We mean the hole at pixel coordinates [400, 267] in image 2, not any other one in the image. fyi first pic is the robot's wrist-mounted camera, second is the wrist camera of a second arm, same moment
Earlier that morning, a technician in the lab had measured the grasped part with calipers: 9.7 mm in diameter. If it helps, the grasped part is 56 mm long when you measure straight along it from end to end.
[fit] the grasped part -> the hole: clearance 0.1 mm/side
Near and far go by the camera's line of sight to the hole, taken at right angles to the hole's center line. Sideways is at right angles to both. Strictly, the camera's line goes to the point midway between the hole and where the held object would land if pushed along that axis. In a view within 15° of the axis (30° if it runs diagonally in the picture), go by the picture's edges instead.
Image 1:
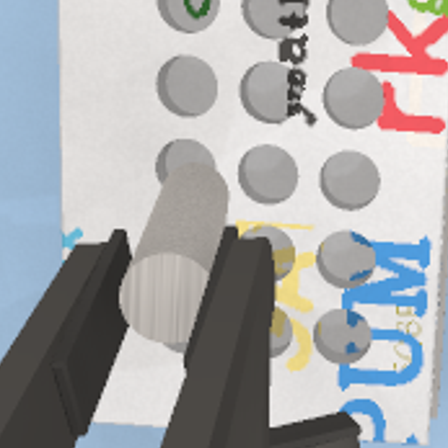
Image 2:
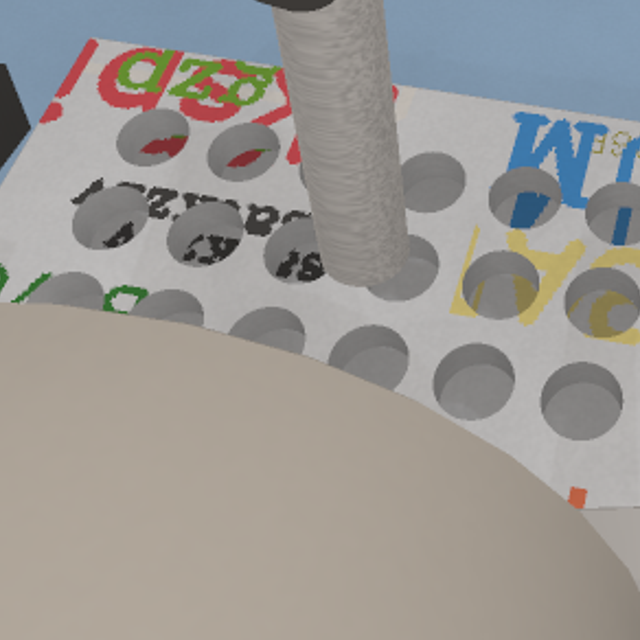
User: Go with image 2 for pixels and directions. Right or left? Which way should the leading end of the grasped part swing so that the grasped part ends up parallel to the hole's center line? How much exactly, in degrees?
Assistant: 7° right
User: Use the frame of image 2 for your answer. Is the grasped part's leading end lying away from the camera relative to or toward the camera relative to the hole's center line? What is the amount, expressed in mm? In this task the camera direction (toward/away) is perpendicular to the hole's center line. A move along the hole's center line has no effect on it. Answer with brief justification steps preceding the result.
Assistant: Image 2: leading end at (365,251), hole at (400,267)
Image 1: leading end at (195,195), hole at (268,174)
Let g be the gap along the axis, d the offset away from image 2's camera, and s the offset to the right in image 2
s ≈ -3.3 mm
In image 2 it looks 2.9 mm out along the axis: 0.5 g + 0.86 d + 0.02 s = 2.9
In image 1 it looks 10.1 mm out along the axis: 0.22 g - 0.96 d + 0.15 s = 10.1
Solving: g = 17.9 mm, d = -6.9 mm
=> 6.9 mm toward
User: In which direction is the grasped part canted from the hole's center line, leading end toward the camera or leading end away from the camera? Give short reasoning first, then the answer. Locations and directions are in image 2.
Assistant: If it were straight, the grasped part would be seen about 32° from end-on
It's seen about 39° from end-on
Its rear end leans 39 - 32 = 7° away from the camera, so its leading end points toward the camera
=> Toward
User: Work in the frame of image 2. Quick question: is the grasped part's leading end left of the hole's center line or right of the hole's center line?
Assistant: Left
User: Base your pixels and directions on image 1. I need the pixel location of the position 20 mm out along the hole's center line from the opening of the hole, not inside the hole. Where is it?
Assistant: (244,193)
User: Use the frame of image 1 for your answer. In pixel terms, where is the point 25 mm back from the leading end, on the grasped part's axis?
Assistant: (185,232)
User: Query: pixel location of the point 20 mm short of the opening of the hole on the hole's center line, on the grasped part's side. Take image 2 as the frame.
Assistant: (373,182)
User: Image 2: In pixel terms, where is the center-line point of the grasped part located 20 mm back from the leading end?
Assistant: (346,124)
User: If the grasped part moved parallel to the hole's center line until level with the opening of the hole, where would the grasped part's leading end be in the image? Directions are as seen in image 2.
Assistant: (391,322)
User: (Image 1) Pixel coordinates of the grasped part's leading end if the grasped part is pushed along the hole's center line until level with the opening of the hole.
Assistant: (220,178)
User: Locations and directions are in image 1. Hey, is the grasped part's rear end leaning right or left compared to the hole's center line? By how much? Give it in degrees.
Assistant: 10° right
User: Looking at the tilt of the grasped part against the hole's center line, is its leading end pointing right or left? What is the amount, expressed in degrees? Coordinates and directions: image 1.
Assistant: 10° left
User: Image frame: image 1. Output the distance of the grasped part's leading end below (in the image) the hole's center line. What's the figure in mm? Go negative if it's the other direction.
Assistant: +0.6
